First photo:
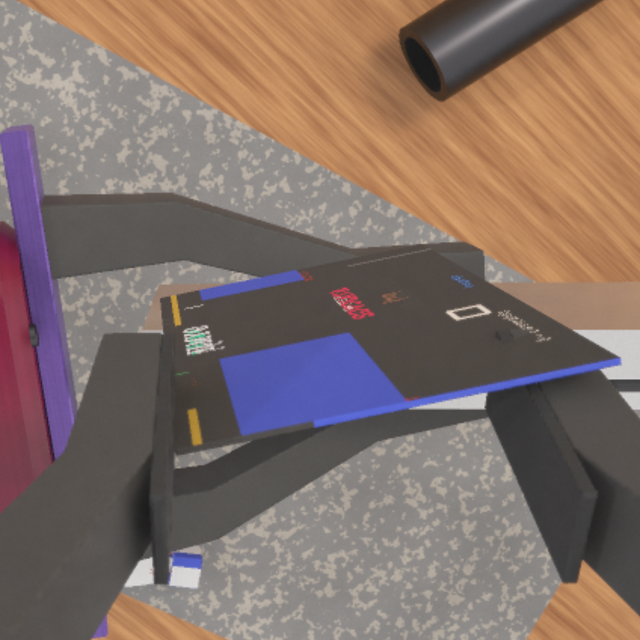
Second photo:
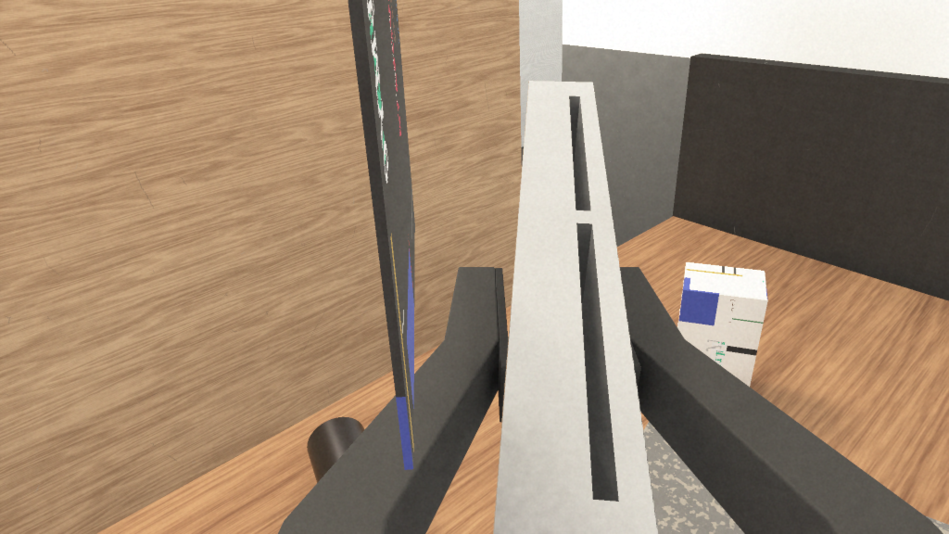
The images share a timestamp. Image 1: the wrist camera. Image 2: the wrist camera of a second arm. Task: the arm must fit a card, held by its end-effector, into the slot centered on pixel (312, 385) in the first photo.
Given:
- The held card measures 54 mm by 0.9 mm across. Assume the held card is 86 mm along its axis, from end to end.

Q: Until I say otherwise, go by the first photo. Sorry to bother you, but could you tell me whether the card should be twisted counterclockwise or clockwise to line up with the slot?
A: Clockwise
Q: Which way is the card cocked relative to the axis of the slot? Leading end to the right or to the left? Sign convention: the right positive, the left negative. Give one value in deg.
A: -6
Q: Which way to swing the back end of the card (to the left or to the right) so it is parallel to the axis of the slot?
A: left
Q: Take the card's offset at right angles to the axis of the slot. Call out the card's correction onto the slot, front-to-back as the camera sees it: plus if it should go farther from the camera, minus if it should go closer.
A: +26 mm
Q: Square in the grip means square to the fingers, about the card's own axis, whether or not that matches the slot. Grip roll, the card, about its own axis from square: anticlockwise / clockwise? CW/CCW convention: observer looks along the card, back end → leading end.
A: anticlockwise
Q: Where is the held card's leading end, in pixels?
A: (290, 273)
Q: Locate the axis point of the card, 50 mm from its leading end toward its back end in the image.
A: (339, 333)
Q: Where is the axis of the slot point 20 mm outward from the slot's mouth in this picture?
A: (319, 417)
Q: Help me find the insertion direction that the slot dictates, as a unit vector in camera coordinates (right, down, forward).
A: [0.06, -0.27, 0.96]
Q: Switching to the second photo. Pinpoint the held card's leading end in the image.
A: (411, 314)
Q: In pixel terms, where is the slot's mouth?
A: (592, 328)
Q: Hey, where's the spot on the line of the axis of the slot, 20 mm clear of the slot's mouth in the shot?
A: (608, 213)
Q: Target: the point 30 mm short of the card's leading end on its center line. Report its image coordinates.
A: (391, 100)
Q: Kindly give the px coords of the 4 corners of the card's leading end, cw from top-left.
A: (409, 228), (415, 228), (413, 459), (405, 460)
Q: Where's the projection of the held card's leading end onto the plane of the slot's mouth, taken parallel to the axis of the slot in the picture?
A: (414, 342)
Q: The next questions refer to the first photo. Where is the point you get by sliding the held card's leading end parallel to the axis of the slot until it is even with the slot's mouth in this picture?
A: (289, 267)
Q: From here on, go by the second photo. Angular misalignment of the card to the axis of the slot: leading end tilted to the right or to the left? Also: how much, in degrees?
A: right, 1°
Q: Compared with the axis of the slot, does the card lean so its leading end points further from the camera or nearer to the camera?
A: nearer
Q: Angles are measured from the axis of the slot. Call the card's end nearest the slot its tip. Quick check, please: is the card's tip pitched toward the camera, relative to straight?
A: Yes
